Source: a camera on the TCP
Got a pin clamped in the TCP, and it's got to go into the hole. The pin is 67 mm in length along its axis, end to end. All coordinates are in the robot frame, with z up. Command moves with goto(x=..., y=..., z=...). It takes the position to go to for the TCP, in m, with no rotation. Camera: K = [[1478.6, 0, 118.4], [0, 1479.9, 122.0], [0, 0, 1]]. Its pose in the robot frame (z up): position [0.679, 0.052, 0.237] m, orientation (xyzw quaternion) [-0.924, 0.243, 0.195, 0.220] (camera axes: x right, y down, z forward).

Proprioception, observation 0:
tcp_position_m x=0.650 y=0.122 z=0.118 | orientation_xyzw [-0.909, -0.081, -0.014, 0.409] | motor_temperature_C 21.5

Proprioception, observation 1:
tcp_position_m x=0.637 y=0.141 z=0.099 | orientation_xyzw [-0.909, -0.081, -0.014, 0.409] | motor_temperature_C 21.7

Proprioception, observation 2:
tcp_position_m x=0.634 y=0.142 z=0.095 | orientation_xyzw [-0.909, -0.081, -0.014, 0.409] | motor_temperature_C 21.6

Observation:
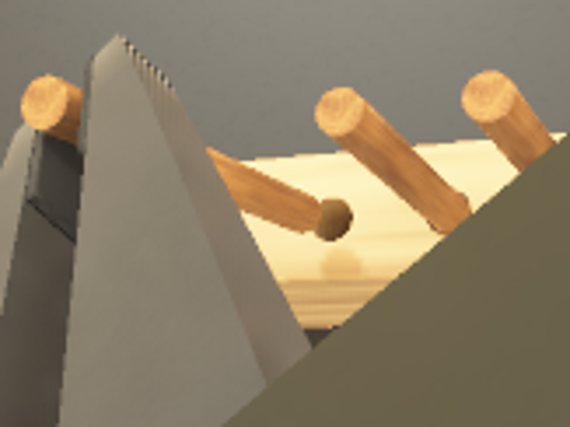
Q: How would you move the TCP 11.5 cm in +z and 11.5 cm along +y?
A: goto(x=0.634, y=0.257, z=0.210)
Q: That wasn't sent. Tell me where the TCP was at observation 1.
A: x=0.637 y=0.141 z=0.099
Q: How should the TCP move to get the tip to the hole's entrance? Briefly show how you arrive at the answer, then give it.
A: Now at x=0.634 y=0.142 z=0.095
Move by x=0.002 y=0.000 z=-0.008
x: 0.634 + 0.002 = 0.636
y: 0.142 + 0.000 = 0.142
z: 0.095 - 0.008 = 0.087
Final answer: goto(x=0.636, y=0.142, z=0.087)
